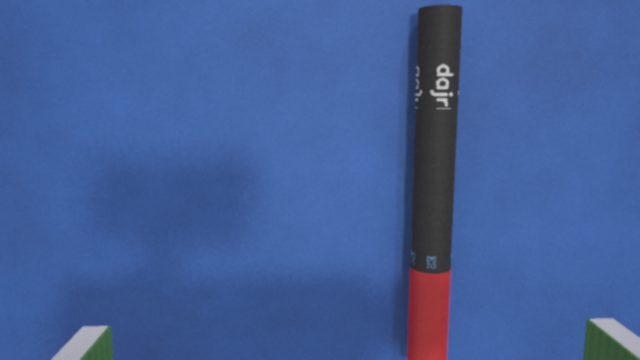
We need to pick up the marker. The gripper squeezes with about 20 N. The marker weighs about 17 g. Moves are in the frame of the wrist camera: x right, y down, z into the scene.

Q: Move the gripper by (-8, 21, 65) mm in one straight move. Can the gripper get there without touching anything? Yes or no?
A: Yes

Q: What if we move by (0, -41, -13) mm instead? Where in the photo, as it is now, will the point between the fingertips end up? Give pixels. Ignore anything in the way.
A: (355, 166)

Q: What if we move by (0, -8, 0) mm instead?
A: (351, 316)
